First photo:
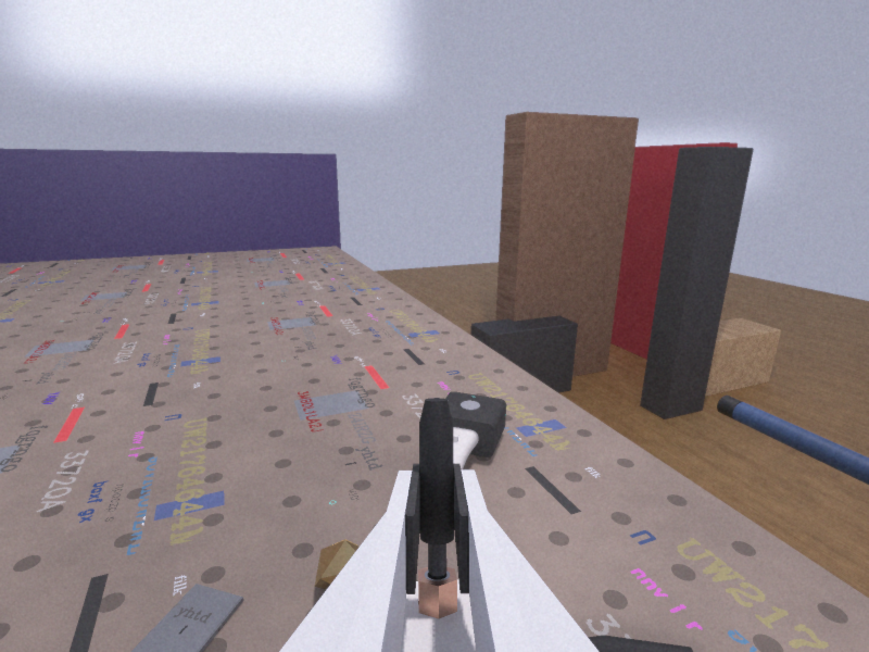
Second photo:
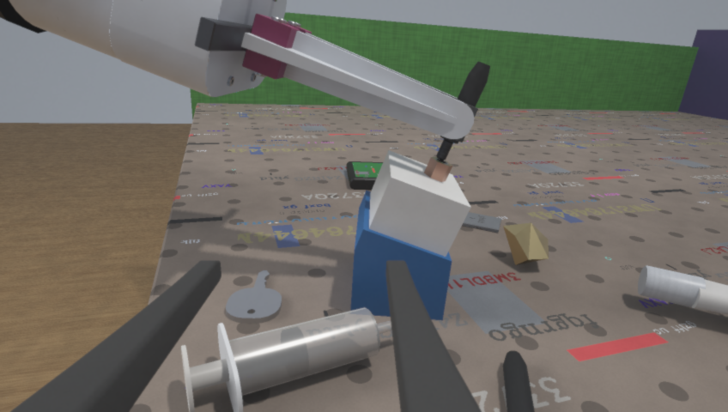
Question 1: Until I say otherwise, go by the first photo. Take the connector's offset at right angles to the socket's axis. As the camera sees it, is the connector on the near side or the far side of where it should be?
the near side

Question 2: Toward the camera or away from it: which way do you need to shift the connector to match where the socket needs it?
Away
